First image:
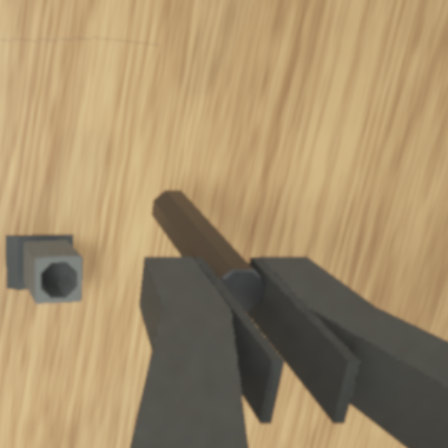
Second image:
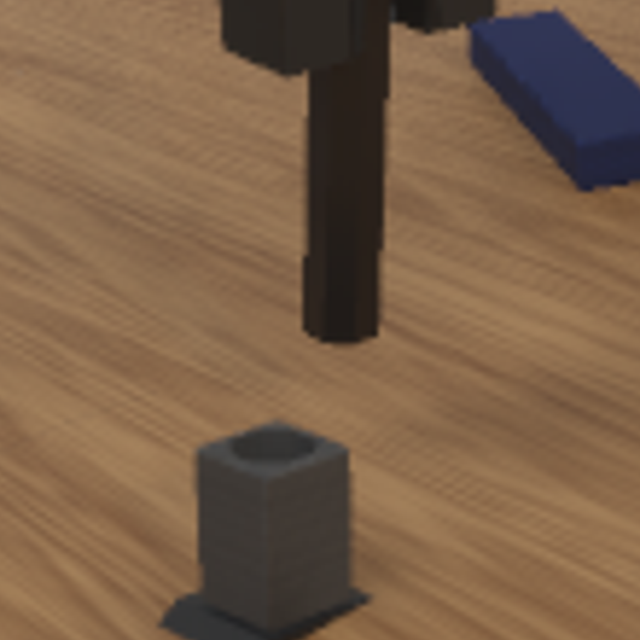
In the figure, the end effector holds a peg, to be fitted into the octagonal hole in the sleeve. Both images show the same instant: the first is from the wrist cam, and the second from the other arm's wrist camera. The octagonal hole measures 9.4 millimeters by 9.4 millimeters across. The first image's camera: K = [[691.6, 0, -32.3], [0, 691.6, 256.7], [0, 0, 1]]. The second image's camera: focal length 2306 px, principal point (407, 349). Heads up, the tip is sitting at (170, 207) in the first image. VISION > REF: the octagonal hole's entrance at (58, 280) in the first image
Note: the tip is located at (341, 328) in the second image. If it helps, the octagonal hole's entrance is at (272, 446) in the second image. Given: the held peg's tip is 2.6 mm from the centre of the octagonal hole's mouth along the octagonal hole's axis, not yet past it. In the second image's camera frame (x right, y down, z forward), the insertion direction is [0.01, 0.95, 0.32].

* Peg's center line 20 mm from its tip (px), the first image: (194, 237)
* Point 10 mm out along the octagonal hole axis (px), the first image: (67, 291)
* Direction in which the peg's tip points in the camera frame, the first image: [0.00, -0.40, 0.92]
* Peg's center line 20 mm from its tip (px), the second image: (345, 176)
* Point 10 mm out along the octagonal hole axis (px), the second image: (269, 358)
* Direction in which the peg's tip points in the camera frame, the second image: [-0.04, 0.88, 0.48]
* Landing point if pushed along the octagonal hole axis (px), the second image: (341, 349)
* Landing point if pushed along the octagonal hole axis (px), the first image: (166, 205)
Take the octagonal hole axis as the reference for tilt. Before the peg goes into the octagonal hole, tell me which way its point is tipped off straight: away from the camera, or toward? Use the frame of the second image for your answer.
Away
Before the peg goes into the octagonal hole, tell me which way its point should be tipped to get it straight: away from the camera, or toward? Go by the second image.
Toward
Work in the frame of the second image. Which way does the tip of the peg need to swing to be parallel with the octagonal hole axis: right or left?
Right
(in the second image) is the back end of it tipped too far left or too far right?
right
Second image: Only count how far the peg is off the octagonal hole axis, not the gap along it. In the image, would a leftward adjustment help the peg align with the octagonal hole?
Yes
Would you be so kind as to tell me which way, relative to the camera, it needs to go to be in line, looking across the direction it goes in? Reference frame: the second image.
Toward the camera
